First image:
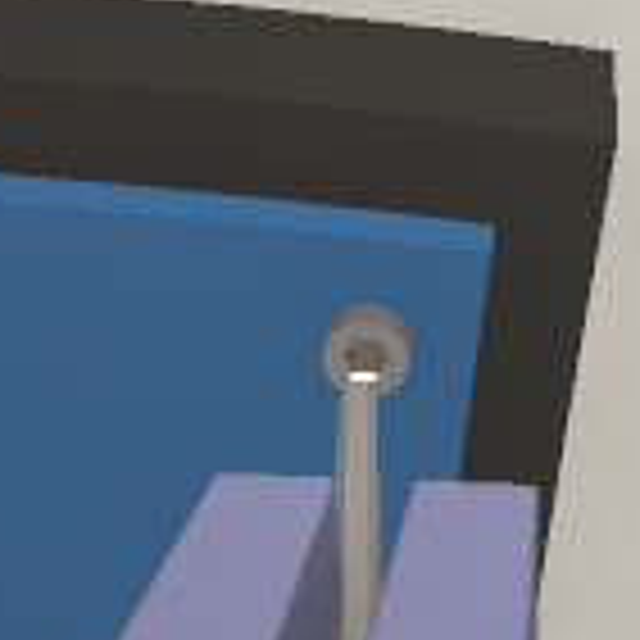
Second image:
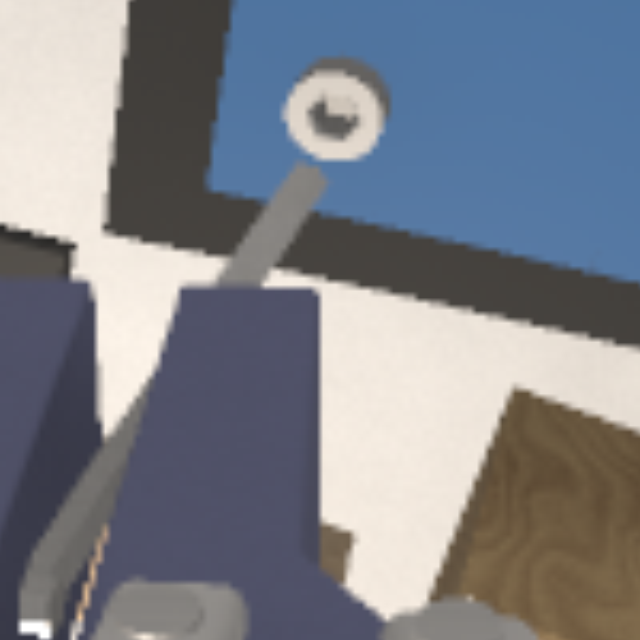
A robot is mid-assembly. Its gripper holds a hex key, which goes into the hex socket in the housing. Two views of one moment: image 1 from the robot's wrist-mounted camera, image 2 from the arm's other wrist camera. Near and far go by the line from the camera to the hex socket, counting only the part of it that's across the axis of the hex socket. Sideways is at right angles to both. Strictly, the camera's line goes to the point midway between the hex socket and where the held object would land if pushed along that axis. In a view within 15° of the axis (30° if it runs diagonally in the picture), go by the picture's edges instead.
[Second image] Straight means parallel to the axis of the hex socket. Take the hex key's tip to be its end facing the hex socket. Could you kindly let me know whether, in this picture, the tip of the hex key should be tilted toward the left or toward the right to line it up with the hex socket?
The tip should be tilted toward the left.
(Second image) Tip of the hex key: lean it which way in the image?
Left
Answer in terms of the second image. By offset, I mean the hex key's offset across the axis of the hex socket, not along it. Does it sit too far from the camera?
Yes.
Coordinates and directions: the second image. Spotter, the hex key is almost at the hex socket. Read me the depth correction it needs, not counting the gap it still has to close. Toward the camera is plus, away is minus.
+1.1 mm
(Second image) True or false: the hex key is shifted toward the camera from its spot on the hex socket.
False
